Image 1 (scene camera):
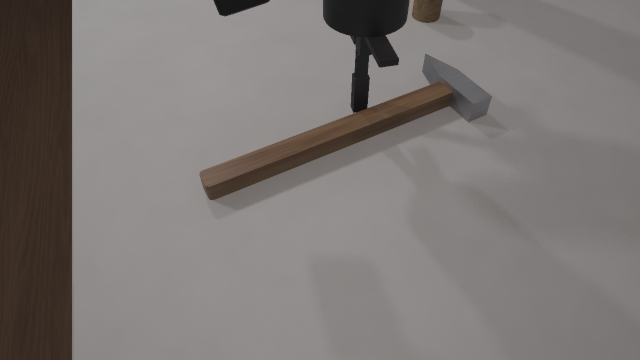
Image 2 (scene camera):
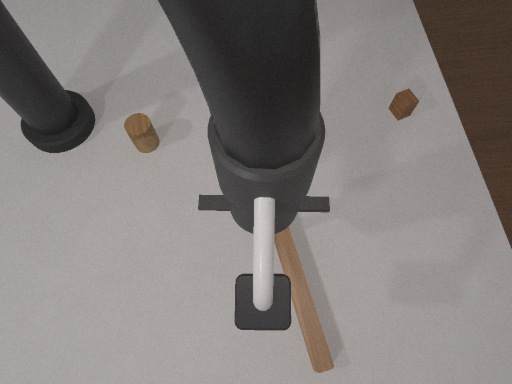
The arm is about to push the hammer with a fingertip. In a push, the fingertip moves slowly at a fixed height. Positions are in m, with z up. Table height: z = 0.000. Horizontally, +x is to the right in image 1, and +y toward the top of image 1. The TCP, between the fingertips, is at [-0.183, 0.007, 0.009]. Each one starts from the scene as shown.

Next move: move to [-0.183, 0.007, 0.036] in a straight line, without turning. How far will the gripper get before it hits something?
All the way

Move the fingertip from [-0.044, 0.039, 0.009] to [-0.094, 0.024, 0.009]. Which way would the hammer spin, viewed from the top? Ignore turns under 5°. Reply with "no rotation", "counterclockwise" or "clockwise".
no rotation

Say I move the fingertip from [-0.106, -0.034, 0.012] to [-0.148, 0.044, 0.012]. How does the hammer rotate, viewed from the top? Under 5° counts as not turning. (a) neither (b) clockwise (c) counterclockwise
b

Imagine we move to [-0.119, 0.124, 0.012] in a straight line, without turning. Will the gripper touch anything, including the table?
No.

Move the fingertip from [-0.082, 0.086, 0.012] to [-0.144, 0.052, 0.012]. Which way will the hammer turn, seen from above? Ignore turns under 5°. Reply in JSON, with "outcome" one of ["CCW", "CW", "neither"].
{"outcome": "CCW"}

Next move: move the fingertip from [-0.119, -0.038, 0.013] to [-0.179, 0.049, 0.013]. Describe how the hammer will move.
It slides, and turns clockwise by about 50° (seen from above).

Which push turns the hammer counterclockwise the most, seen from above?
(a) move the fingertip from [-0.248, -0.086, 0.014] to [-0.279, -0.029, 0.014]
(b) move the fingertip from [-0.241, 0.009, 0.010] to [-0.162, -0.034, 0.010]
(b)

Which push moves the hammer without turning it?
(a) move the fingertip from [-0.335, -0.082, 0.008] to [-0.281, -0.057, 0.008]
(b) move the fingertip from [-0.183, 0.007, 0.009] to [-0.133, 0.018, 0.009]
(a)

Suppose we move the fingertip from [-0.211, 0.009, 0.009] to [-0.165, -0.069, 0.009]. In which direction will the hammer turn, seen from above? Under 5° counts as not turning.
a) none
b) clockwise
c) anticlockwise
c

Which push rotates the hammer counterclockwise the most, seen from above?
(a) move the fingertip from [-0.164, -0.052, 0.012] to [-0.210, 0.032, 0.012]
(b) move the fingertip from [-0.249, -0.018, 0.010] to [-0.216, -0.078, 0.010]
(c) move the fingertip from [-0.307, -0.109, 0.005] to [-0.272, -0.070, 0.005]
(b)
